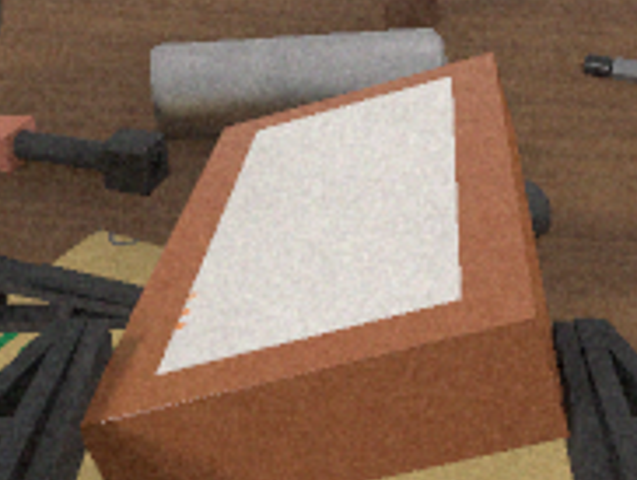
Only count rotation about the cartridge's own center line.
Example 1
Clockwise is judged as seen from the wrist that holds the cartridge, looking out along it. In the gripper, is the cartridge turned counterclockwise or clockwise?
Counterclockwise
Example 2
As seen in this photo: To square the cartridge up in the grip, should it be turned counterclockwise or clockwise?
Clockwise
